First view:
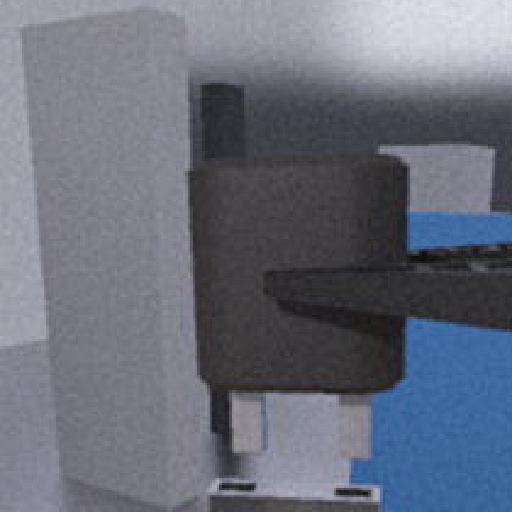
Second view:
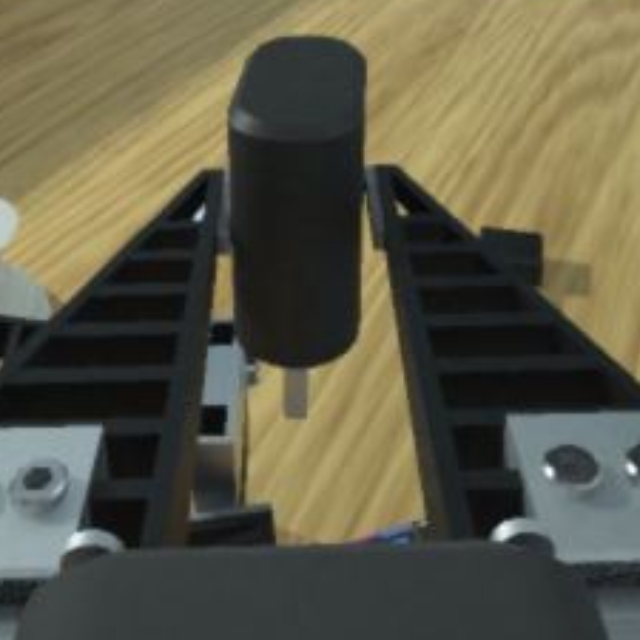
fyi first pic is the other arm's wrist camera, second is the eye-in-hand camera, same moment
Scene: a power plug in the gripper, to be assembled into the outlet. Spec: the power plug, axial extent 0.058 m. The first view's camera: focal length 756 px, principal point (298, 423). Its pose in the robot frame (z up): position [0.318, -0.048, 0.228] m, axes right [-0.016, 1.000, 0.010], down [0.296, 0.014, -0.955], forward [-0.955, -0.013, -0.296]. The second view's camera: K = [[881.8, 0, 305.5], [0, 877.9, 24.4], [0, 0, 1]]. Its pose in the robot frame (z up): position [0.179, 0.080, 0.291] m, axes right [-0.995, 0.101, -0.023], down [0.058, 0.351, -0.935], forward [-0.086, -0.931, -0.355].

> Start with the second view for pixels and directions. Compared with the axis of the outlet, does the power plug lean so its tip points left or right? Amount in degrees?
Left, 1°
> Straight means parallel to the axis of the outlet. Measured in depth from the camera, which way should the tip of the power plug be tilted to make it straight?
Away from the camera
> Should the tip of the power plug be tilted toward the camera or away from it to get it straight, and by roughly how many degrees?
Away from the camera, 2°
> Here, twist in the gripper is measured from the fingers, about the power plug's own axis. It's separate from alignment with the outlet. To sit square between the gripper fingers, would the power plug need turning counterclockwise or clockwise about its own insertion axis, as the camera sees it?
Counterclockwise
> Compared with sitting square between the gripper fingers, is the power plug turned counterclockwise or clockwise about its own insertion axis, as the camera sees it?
Clockwise
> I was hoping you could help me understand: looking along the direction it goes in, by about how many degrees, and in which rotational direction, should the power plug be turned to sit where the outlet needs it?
5° counterclockwise
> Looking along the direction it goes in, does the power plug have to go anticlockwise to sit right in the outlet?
Yes
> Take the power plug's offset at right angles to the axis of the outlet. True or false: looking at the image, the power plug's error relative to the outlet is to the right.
True
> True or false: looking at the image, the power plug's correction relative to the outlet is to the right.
False
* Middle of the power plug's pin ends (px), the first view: (301, 454)
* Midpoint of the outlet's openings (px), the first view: (294, 489)
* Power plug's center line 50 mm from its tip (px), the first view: (297, 203)
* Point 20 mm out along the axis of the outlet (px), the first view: (295, 386)
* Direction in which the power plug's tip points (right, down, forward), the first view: [0.02, 0.96, 0.27]
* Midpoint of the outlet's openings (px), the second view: (218, 374)
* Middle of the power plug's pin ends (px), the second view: (302, 363)
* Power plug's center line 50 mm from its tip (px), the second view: (301, 117)
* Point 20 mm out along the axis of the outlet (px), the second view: (212, 284)
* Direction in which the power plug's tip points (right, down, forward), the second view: [0.00, 0.95, 0.33]
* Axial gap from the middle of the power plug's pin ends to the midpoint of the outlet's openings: 1.7 mm
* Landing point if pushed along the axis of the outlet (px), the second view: (302, 371)
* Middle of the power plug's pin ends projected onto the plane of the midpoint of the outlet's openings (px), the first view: (301, 462)
